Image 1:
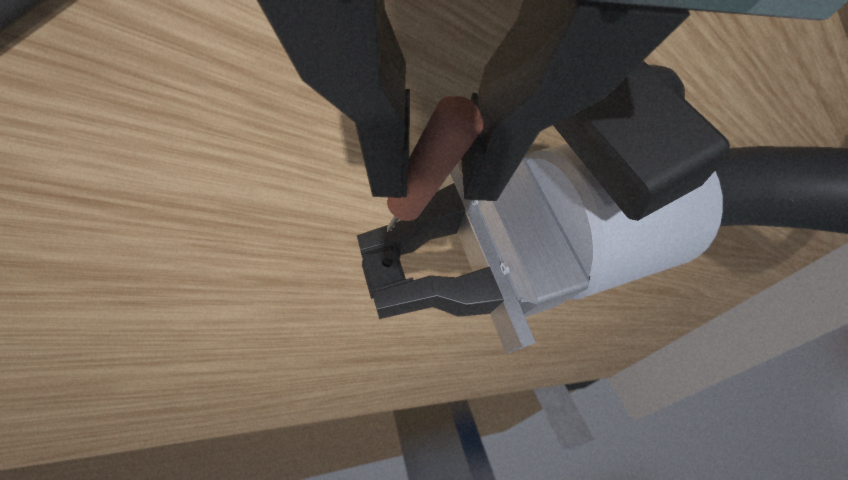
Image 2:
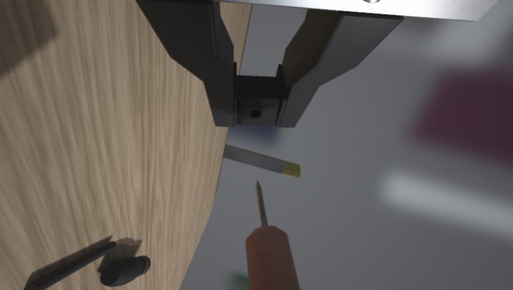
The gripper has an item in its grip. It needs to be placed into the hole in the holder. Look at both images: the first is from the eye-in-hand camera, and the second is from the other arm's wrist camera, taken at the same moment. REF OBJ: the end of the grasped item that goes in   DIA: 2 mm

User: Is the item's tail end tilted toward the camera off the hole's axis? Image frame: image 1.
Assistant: No
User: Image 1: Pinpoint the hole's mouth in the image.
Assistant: [387, 261]
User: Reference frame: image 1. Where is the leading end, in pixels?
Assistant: [387, 232]
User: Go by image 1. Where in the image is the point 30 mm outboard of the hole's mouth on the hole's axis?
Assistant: [396, 227]
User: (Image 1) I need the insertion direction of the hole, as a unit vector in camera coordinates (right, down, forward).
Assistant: [-0.20, 0.44, 0.87]
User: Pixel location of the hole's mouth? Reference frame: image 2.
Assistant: [255, 114]
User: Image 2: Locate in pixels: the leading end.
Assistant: [257, 180]
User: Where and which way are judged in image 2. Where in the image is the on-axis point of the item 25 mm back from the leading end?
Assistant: [271, 267]
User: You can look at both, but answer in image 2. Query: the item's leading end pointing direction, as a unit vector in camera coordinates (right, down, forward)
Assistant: [-0.13, -0.69, 0.71]
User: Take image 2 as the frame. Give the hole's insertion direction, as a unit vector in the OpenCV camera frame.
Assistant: [-0.06, -0.81, 0.59]
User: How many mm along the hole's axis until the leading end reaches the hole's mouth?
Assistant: 26.2 mm
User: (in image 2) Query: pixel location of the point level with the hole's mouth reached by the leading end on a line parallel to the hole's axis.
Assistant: [252, 119]
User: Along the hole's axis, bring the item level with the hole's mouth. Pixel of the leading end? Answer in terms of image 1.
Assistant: [380, 261]
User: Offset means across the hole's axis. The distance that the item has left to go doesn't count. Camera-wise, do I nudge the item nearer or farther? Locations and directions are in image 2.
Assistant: nearer
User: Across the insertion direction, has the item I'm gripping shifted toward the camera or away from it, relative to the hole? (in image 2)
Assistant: It has shifted away from the camera.
